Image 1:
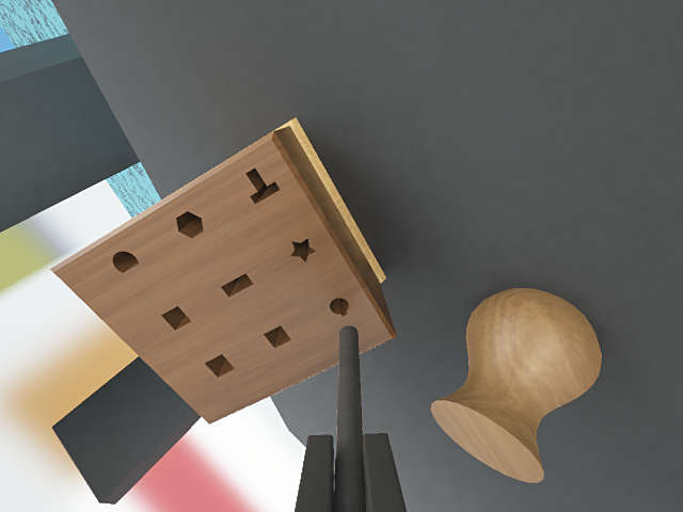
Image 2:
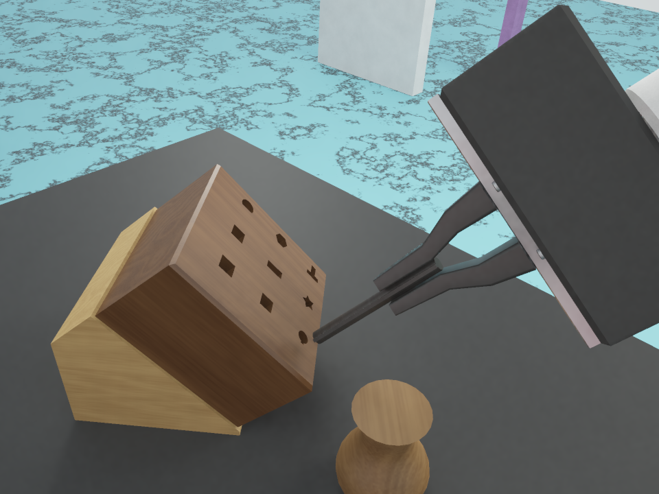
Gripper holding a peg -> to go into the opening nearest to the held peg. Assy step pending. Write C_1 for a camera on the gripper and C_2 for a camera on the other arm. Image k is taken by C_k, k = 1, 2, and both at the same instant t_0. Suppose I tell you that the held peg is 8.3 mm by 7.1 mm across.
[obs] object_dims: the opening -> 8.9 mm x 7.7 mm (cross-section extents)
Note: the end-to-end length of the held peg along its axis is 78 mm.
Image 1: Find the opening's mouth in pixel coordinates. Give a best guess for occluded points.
(339, 306)
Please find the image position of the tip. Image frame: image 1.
(348, 333)
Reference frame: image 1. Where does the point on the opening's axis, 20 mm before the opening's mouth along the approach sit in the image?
(341, 336)
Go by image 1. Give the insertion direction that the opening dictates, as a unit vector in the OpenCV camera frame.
[-0.04, -0.39, 0.92]
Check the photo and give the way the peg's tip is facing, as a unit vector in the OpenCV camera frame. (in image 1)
[0.02, -0.44, 0.90]
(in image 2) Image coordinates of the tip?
(317, 337)
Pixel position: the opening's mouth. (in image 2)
(303, 337)
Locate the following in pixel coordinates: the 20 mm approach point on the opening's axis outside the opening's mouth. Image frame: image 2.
(332, 321)
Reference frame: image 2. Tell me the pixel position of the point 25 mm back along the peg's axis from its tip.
(353, 315)
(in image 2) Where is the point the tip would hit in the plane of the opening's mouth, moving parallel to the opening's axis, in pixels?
(302, 345)
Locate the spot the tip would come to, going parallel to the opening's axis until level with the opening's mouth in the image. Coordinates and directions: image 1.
(347, 317)
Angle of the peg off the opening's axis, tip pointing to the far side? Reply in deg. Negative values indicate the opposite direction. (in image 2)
3
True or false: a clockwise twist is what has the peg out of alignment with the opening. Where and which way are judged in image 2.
True
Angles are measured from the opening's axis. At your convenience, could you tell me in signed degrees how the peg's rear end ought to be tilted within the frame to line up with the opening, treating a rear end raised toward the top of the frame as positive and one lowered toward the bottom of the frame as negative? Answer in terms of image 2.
-3°
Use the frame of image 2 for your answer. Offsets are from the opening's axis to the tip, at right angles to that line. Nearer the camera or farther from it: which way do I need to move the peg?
Farther from it.
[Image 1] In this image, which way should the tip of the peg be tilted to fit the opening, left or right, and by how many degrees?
Left, 4 degrees
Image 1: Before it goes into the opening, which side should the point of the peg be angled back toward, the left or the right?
It should be angled back toward the left.
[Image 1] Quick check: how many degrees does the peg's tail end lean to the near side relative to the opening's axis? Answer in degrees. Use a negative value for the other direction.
-3
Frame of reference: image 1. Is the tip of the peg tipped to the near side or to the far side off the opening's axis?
Near side
